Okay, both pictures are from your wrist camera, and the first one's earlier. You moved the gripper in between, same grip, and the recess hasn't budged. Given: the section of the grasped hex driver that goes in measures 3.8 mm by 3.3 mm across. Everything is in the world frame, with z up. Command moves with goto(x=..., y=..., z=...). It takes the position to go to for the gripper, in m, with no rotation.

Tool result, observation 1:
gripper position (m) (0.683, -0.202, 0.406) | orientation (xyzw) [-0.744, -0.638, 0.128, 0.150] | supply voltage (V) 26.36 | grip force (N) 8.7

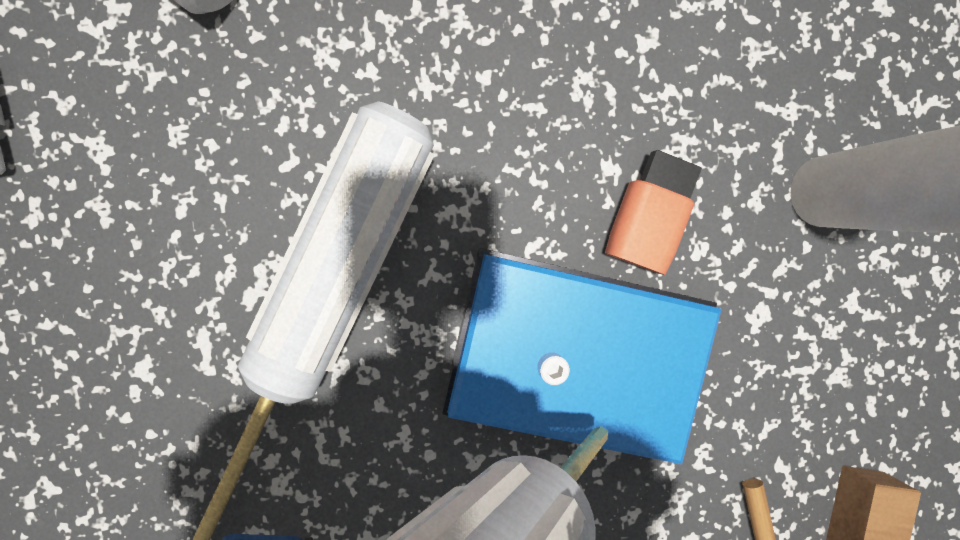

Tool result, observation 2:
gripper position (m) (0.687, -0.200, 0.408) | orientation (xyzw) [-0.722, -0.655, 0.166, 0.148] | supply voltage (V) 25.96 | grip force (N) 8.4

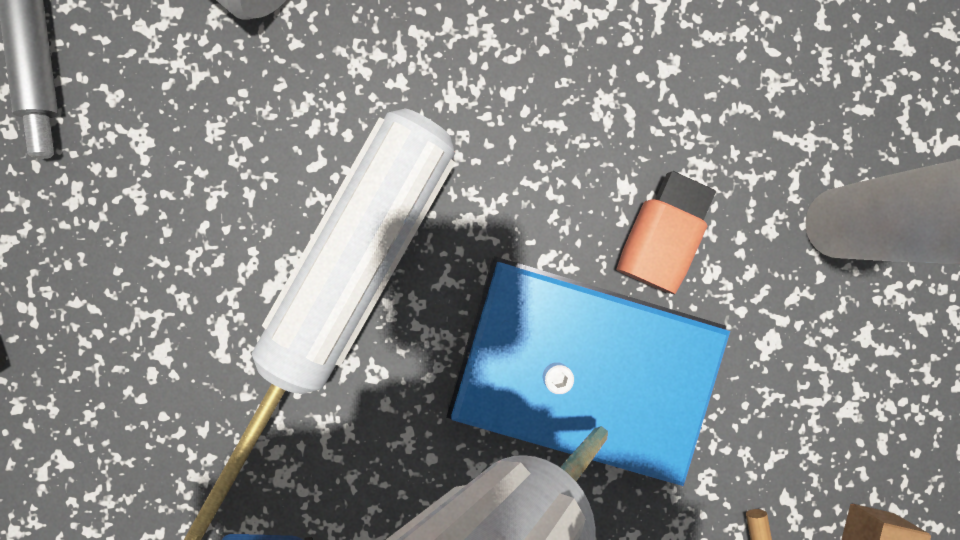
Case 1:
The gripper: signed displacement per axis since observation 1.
(0.004, 0.002, 0.002)
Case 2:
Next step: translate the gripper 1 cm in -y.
goto(x=0.687, y=-0.210, z=0.408)
